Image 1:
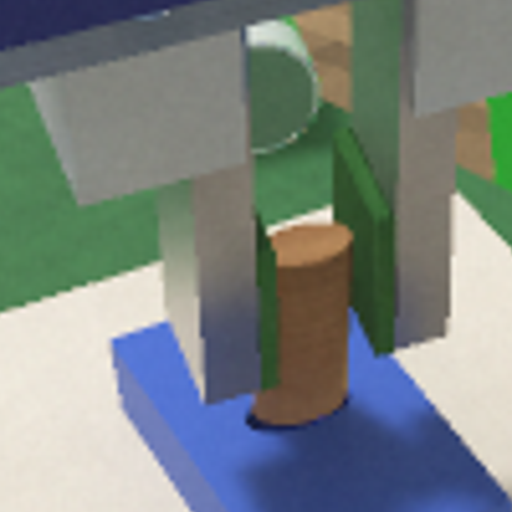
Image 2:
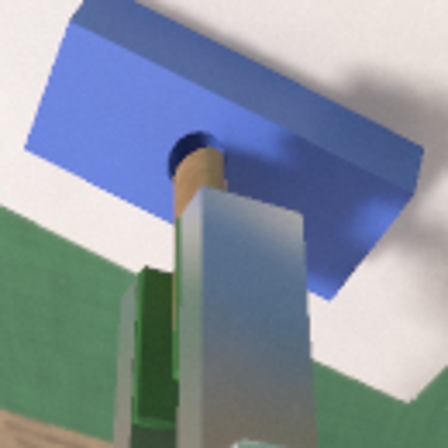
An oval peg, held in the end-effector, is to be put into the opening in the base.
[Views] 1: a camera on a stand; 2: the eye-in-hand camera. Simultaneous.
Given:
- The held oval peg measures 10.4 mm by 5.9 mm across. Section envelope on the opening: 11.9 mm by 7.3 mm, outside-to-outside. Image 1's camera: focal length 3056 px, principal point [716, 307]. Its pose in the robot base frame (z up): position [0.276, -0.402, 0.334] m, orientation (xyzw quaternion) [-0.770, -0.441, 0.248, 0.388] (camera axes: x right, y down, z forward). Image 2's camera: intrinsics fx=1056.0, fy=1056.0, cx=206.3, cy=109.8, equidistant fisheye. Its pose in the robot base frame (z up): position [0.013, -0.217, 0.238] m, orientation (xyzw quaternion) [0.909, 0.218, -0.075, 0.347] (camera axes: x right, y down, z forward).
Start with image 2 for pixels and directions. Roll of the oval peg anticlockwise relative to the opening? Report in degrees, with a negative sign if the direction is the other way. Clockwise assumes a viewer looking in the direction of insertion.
-5
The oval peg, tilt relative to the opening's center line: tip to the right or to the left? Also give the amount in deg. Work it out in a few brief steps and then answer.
Tip at [198, 170]
10 mm back along its center line: [199, 227]
If it were straight, that would be at [176, 219]
The difference has a component of 24.4 px to the right
At about 7.69 px/mm, that's 24.4 / 7.69 = 3.2 mm
Its back end leans asin(3.2 / 10) = 19° that way, so its tip points to the left
Answer: left, 19 degrees
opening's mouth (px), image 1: [297, 406]
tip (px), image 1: [300, 402]
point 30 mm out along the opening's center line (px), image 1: [263, 175]
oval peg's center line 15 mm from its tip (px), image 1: [302, 317]
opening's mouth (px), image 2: [195, 163]
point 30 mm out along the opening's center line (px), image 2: [120, 324]
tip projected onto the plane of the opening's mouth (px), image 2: [201, 165]
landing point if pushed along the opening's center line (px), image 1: [301, 409]
